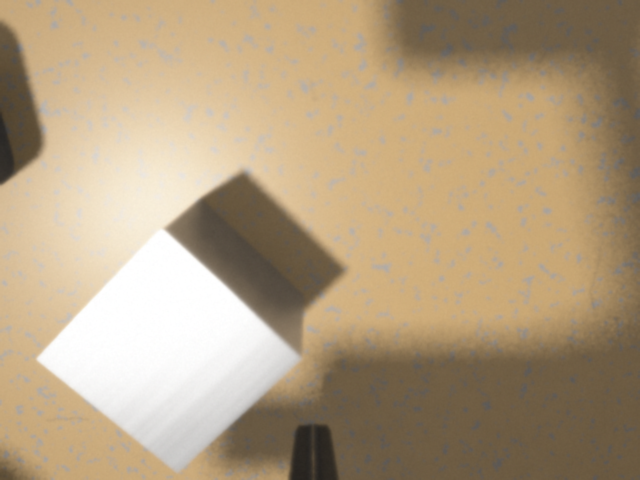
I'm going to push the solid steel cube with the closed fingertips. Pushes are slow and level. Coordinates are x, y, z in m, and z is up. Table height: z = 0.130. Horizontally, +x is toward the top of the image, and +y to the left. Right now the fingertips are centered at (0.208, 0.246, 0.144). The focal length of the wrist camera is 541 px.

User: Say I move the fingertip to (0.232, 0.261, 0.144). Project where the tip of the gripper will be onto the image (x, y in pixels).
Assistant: (228, 310)

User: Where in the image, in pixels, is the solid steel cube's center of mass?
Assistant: (190, 322)

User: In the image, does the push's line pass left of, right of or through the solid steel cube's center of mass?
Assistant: Right of it

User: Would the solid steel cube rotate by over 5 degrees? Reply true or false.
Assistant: true
